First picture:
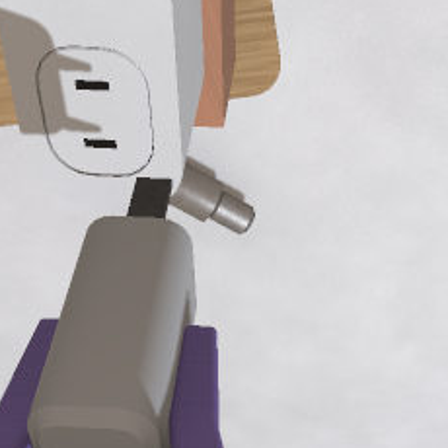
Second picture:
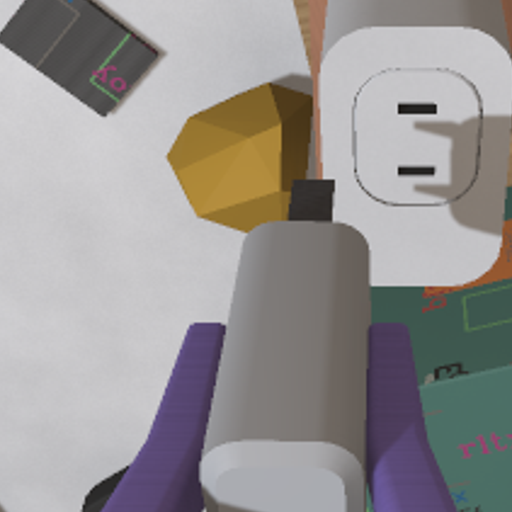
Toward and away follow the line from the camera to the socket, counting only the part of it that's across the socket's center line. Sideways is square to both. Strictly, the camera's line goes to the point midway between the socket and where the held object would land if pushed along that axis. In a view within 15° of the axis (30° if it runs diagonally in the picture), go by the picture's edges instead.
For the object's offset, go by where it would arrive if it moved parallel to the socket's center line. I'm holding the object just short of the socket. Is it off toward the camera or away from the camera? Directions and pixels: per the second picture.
It's off toward the camera.
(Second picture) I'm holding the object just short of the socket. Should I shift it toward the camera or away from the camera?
I should shift it away from the camera.
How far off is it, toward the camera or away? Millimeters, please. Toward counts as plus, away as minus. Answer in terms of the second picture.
+2.2 mm
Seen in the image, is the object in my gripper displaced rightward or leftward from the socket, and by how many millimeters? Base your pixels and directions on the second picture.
Leftward, 16.5 mm
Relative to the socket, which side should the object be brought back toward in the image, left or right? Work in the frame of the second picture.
Right
